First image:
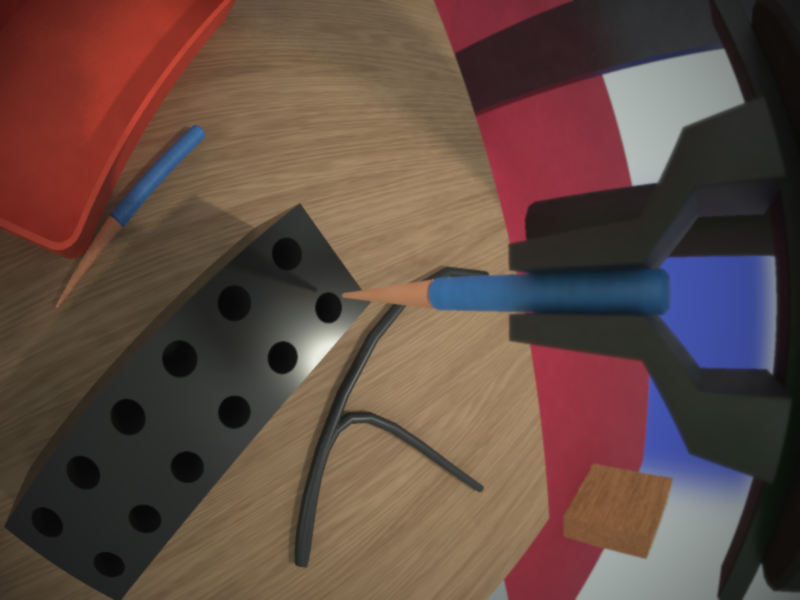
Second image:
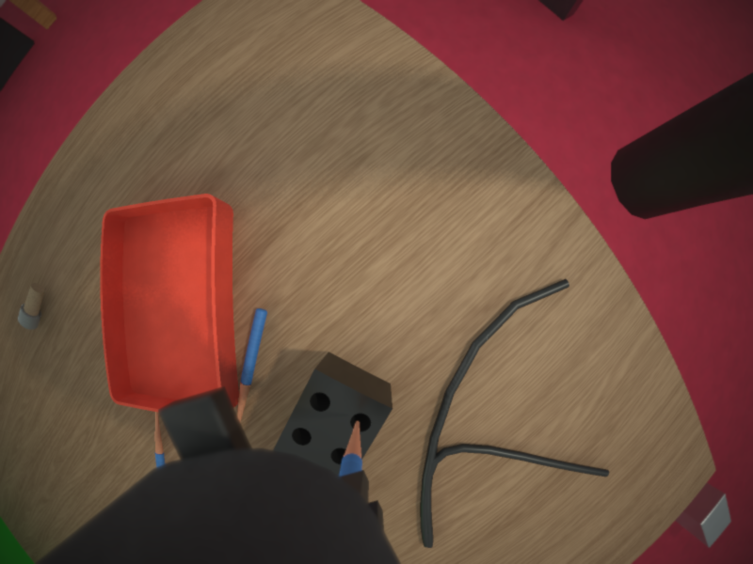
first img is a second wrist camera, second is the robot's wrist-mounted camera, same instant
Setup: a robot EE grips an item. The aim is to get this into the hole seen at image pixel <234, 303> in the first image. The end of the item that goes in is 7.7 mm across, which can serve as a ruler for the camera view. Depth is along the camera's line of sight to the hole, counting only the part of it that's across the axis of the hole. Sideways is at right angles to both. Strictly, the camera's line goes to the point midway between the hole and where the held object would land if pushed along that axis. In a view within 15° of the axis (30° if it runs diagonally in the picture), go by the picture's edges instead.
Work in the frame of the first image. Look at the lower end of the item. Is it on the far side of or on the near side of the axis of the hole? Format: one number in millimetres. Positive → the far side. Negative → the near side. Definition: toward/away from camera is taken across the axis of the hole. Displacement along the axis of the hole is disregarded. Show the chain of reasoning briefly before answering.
The first image: tip at (344,295), hole at (234,303)
The second image: tip at (357,422), hole at (301,436)
Let g be the gap along the axis, d the offset away from the first image's camera, and s the offset downward in the first image
s ≈ -1.9 mm
In the first image it looks 37.4 mm out along the axis: 0.27 g + 0.96 d + 0.03 s = 37.4
In the second image it looks -20.5 mm out along the axis: 0.48 g - 0.66 d + 0.57 s = -20.5
Solving: g = 9.5 mm, d = 36.3 mm
Final answer: 36.3
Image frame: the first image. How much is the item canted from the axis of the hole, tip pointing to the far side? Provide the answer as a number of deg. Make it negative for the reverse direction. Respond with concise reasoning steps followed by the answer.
If it were straight, the item would be seen about 33° from end-on
It's seen about 34° from end-on
Its back end leans 34 - 33 = 1° to the far side, so its tip points to the near side
Final answer: -1
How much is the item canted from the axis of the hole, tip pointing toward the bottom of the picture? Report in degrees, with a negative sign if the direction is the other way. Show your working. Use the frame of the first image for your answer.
Tip at (344,295)
50 mm back along its center line: (459,293)
If it were straight, that would be at (457,292)
The difference has a component of 1.4 px toward the bottom of the picture
At about 4.12 px/mm, that's 1.4 / 4.12 = 0.3 mm
Its back end leans asin(0.3 / 50) = 0° that way
Final answer: 0
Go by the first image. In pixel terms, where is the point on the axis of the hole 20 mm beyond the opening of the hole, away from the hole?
(253,303)
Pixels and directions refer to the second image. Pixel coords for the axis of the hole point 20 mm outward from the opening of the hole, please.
(293,452)
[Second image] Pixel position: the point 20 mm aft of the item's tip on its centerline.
(355,438)
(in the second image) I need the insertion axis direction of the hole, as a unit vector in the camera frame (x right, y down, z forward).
[0.02, 0.01, 1.00]
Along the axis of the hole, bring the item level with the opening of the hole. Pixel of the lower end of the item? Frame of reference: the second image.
(358,415)
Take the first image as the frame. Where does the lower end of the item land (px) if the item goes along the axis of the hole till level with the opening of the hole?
(329,295)
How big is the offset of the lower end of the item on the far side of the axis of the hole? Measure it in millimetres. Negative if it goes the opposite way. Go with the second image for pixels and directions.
-25.4
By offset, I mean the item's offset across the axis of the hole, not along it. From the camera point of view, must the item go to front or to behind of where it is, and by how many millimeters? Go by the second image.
To behind, 25.4 mm
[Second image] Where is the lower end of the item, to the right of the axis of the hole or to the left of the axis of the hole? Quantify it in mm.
Right, 25.8 mm
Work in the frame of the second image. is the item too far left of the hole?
no
